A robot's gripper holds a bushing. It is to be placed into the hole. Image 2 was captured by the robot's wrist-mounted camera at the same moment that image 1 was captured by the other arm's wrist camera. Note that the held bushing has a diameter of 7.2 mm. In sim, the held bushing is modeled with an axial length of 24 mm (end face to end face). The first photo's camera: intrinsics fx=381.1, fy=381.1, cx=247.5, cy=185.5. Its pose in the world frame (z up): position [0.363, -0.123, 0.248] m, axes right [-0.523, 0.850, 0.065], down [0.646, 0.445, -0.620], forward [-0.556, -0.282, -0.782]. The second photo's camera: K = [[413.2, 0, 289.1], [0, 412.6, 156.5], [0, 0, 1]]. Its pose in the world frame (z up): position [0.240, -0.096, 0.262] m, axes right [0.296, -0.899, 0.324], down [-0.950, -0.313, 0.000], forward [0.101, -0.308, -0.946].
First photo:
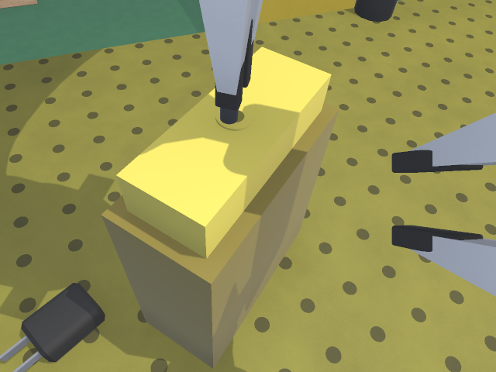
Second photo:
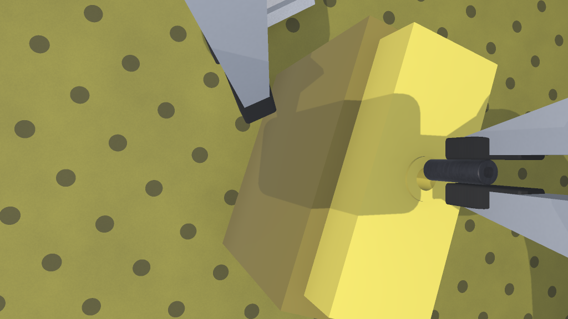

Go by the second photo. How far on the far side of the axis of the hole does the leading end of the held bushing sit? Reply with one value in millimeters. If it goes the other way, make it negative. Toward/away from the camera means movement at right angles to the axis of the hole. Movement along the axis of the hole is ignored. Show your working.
The second photo: leading end at (432, 169), hole at (426, 179)
The first photo: leading end at (228, 118), hole at (234, 115)
Let g be the gap along the axis, d the offset away from the second photo's camera, and s the offset downward in the second photo
s ≈ -3.3 mm
In the second photo it looks 1.7 mm out along the axis: 0.61 g + 0.79 d + 0.01 s = 1.7
In the first photo it looks -2.3 mm across the axis (right is positive): -0.96 d + 0.28 s = -2.3
Solving: g = 1.0 mm, d = 1.4 mm
Final answer: 1.4
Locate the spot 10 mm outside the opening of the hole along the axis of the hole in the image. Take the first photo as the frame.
(235, 96)
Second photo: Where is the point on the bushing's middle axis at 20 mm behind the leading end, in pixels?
(476, 171)
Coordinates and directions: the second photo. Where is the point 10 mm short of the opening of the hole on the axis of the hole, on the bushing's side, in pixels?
(446, 180)
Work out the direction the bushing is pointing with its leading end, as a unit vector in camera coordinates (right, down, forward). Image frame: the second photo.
[-0.32, 0.00, 0.95]
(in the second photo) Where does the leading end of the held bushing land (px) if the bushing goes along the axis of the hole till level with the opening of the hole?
(430, 169)
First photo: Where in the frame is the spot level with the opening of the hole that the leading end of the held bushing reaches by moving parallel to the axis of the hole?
(228, 120)
